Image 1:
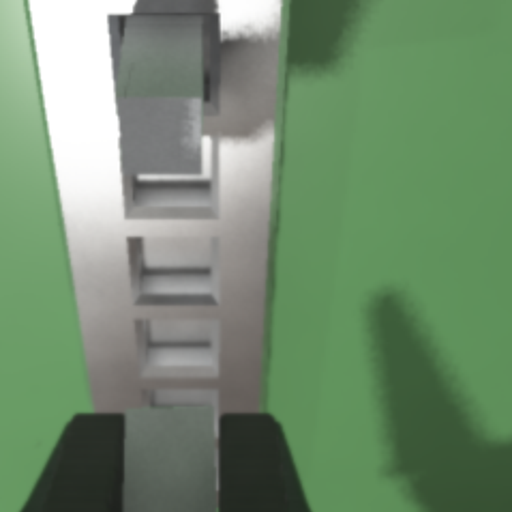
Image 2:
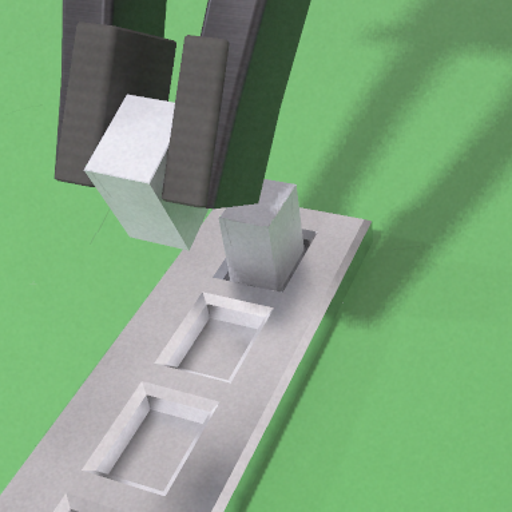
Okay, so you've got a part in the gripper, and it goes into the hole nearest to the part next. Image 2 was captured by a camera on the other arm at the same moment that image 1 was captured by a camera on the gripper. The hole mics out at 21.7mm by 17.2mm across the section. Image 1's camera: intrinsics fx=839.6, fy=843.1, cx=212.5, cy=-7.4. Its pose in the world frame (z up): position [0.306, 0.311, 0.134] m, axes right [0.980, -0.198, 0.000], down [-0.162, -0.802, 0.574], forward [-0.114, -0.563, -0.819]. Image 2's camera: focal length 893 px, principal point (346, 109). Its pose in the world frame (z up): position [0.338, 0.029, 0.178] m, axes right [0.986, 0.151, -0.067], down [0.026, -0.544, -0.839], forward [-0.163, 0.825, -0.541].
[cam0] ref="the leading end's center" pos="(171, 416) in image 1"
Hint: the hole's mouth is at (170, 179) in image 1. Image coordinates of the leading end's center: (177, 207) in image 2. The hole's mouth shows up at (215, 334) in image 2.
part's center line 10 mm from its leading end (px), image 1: (172, 483)
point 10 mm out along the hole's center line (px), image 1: (168, 216)
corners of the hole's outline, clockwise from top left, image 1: (127, 143), (210, 143), (210, 213), (133, 213)
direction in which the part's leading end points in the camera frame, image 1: [-0.03, -0.82, 0.57]
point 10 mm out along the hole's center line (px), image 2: (209, 306)
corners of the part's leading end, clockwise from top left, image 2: (166, 165), (223, 177), (189, 251), (130, 237)
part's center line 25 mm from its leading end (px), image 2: (140, 141)
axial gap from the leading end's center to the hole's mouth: 0.0475 m
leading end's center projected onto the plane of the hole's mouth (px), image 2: (210, 356)
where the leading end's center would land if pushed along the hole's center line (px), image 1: (180, 201)
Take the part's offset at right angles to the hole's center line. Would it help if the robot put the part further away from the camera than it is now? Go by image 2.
Yes
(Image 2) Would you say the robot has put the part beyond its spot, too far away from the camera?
No
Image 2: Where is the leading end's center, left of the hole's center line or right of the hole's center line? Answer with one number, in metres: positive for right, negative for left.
-0.0025
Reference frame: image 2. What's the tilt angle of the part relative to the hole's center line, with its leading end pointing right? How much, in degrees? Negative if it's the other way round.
10
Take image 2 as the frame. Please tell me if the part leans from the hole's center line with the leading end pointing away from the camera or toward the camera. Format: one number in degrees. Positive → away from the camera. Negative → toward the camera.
17
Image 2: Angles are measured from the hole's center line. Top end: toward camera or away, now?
toward
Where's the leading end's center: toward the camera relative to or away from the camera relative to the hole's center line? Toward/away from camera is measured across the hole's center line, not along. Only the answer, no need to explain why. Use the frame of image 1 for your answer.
away
